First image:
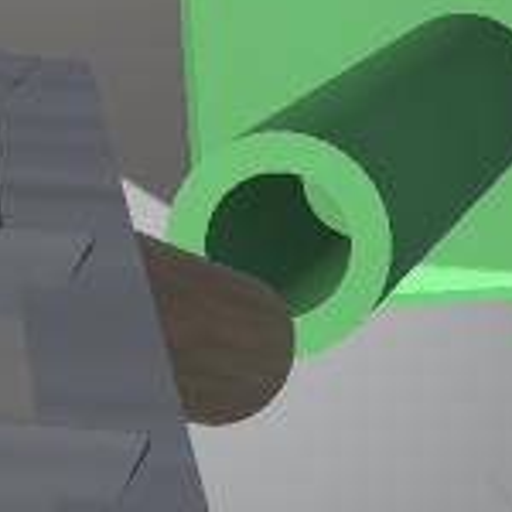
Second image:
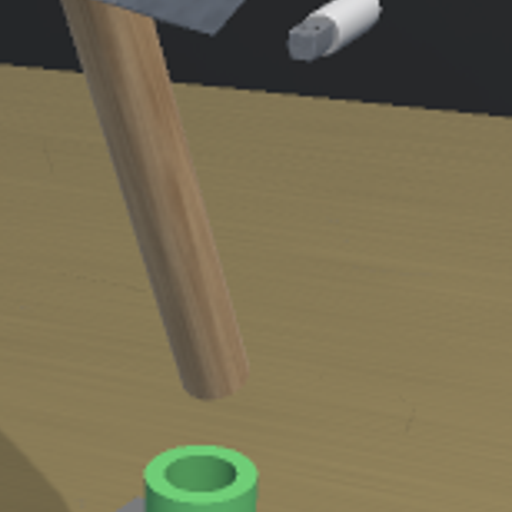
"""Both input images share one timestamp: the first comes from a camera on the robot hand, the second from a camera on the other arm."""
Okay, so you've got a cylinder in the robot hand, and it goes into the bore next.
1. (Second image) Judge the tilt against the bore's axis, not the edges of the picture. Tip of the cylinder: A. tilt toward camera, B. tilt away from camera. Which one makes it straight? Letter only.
A
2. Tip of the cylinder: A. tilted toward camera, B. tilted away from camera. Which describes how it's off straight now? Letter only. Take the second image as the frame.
B
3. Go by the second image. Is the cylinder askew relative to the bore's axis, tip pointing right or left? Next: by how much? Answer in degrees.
right, 12°
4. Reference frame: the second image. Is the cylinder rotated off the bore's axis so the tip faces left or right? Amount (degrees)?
right, 12°
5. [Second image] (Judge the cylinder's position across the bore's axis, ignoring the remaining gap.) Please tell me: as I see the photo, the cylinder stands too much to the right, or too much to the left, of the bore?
Too much to the right
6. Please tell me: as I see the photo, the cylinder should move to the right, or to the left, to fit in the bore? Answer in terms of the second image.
To the left
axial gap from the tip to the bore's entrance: 9.7 mm
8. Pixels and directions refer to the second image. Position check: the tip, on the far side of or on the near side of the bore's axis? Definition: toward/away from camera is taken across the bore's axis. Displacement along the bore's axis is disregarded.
far side
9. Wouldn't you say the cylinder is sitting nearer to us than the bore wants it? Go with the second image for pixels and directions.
No
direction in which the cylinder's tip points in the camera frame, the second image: [0.28, 0.71, 0.64]
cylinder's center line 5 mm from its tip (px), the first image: [189, 339]
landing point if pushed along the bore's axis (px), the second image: [215, 463]
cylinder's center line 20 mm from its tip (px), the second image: [166, 211]
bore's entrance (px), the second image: [200, 473]
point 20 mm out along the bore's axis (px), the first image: [143, 354]
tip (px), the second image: [215, 376]
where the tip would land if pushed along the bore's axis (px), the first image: [280, 295]
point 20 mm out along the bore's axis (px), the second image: [199, 287]
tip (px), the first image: [220, 348]
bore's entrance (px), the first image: [278, 245]
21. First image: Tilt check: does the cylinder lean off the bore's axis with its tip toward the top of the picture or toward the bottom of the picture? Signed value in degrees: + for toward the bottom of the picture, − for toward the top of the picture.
+19
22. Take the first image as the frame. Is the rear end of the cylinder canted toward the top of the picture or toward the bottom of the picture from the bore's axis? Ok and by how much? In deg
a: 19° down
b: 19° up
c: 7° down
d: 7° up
b
